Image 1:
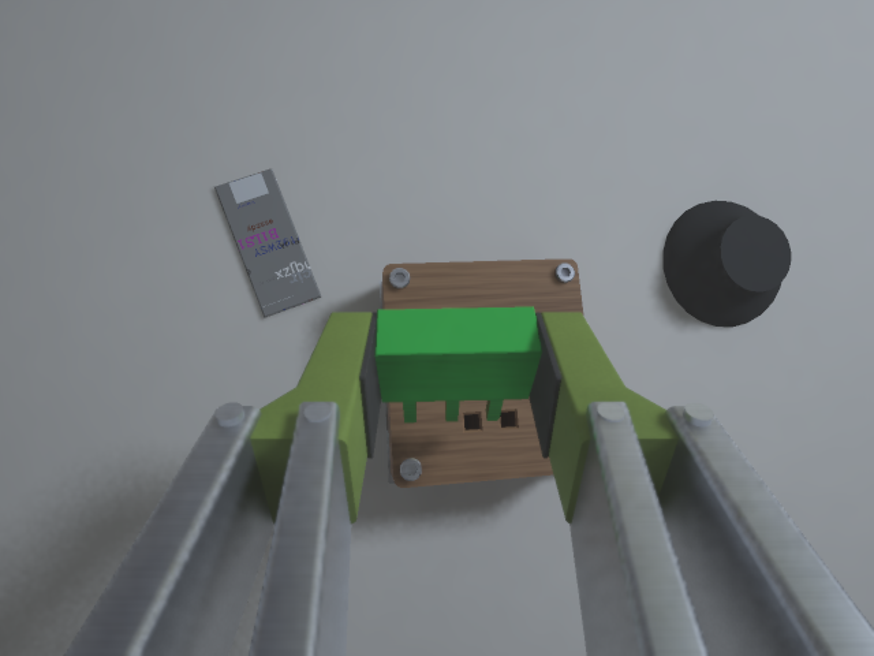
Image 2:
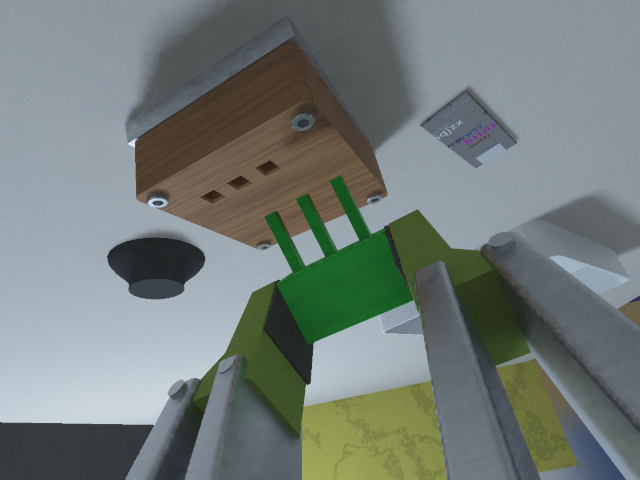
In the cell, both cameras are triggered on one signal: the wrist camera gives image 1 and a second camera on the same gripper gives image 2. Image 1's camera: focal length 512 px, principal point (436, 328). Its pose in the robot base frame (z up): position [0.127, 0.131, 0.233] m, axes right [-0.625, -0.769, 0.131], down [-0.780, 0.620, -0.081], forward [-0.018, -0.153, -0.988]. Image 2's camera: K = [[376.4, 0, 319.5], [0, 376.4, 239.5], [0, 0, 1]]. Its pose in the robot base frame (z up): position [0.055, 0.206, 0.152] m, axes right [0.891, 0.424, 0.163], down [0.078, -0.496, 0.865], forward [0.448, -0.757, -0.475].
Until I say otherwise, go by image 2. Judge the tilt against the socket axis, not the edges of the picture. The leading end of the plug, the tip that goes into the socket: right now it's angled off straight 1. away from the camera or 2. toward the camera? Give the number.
2
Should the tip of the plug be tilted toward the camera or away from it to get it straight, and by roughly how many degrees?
Away from the camera, 22°
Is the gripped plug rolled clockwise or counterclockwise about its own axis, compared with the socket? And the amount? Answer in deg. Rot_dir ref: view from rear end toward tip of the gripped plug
Clockwise, 4°
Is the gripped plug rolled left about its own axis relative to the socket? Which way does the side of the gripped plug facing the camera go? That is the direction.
No
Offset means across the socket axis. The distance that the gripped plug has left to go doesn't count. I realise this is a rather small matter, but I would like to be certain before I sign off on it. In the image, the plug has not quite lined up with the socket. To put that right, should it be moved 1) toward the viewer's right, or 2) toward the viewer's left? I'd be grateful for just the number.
2
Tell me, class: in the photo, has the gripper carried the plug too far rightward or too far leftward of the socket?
It has carried it too far rightward.
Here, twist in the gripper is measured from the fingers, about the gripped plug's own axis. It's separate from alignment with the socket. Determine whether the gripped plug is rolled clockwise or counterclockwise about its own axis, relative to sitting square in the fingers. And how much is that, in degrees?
Counterclockwise, 2°
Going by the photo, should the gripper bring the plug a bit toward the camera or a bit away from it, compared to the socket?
A bit away from the camera, 8.1 mm.
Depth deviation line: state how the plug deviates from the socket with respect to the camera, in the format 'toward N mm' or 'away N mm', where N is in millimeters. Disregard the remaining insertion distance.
toward 8.1 mm
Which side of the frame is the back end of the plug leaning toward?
Right
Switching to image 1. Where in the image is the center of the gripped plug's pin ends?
(451, 416)
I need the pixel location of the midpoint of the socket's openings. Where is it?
(508, 419)
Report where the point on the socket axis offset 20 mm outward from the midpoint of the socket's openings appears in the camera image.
(526, 418)
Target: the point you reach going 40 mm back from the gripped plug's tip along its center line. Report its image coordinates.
(457, 335)
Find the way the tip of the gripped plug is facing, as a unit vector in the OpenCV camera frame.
[-0.01, 0.60, 0.80]
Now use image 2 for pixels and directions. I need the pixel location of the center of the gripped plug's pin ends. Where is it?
(302, 196)
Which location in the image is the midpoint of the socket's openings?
(239, 183)
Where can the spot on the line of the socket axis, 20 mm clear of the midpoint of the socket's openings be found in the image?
(247, 235)
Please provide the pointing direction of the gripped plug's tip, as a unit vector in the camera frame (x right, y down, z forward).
[-0.45, -0.89, -0.01]
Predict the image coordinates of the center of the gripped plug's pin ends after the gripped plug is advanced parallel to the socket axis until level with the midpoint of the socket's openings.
(294, 159)
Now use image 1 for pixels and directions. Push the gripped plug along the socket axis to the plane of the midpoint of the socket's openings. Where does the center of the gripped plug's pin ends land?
(444, 416)
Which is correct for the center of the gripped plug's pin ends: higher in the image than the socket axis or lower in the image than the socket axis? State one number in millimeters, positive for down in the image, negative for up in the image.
-0.8
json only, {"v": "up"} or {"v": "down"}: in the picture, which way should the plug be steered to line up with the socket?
{"v": "down"}
